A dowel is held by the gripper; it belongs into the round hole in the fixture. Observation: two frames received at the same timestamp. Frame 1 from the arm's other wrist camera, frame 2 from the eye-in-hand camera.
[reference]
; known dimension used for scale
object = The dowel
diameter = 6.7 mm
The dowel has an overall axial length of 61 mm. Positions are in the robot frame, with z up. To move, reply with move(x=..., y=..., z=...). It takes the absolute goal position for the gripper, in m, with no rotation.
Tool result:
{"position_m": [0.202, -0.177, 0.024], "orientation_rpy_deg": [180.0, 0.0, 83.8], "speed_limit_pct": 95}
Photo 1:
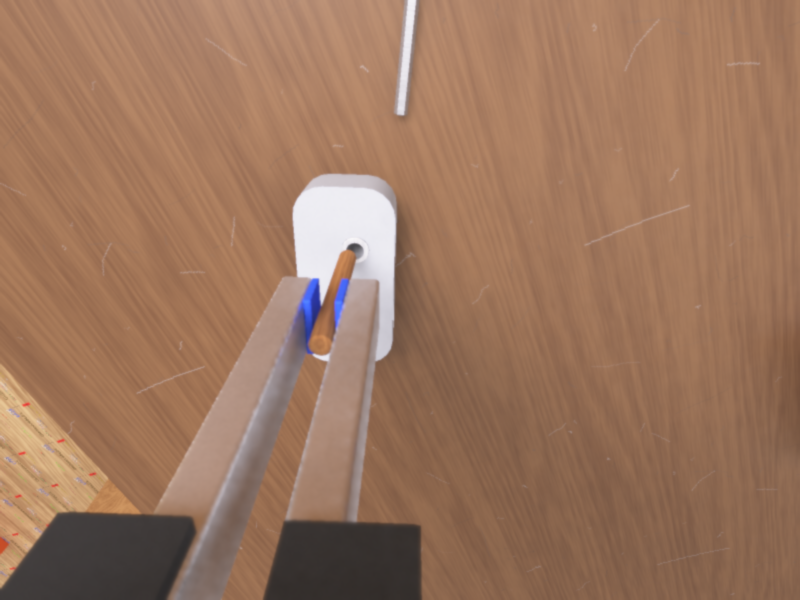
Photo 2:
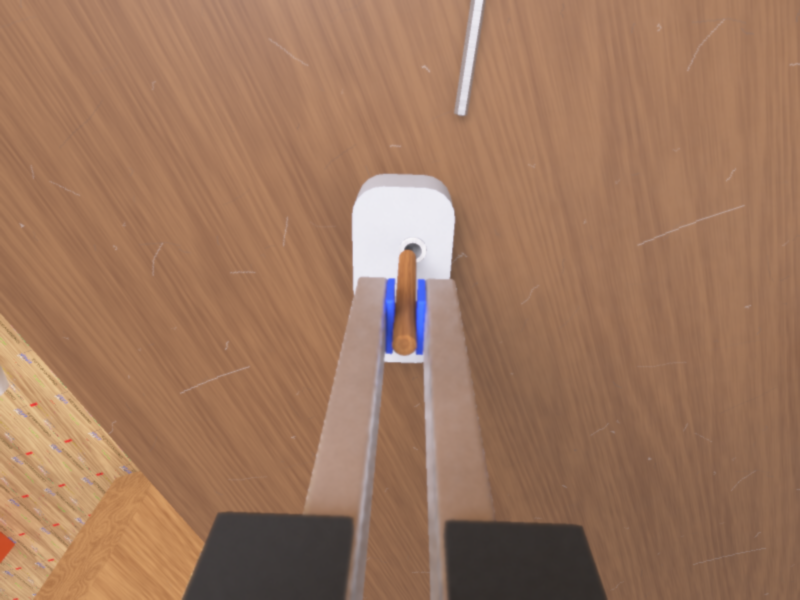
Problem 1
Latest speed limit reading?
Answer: 95%
